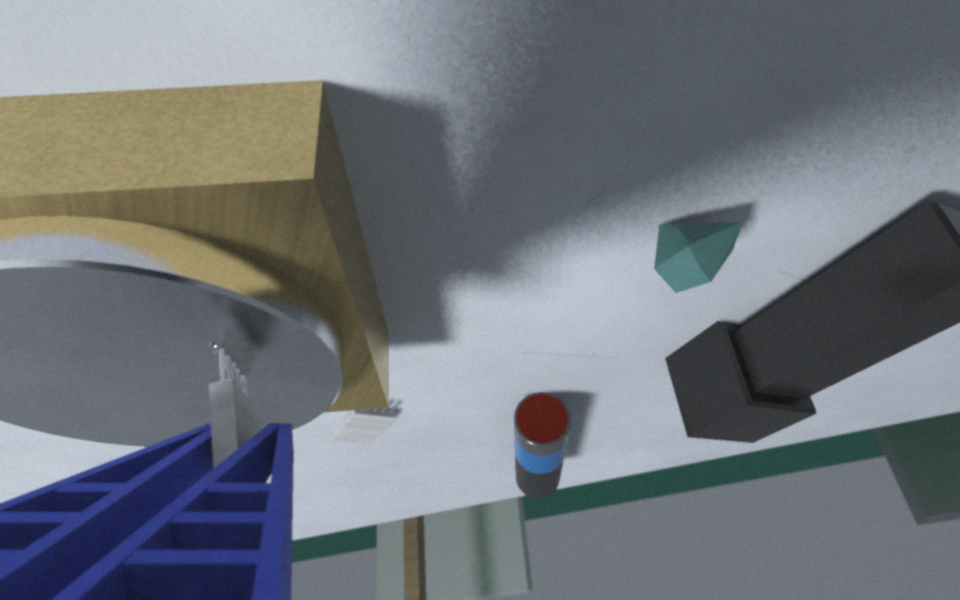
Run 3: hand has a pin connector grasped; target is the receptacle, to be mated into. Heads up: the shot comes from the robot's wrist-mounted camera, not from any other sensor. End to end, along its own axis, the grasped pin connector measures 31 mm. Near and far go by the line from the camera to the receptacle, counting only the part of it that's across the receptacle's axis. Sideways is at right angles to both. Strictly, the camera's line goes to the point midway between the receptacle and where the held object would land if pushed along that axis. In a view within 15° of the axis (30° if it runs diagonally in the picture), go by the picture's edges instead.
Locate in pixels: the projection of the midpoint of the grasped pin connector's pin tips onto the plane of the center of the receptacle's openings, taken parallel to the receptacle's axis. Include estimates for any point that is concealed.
(232,361)
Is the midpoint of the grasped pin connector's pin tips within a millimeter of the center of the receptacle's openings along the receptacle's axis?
yes
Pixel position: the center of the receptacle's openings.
(223,359)
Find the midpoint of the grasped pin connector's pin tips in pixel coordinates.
(232,363)
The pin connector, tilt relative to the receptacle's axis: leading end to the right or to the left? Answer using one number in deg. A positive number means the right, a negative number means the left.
-11
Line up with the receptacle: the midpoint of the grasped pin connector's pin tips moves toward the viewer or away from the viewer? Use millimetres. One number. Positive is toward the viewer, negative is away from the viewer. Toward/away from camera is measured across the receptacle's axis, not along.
0.7
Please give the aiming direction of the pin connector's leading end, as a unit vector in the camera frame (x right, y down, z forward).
[-0.29, -0.81, 0.51]
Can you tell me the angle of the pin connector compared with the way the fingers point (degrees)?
50 degrees
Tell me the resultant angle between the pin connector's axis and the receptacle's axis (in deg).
12 degrees
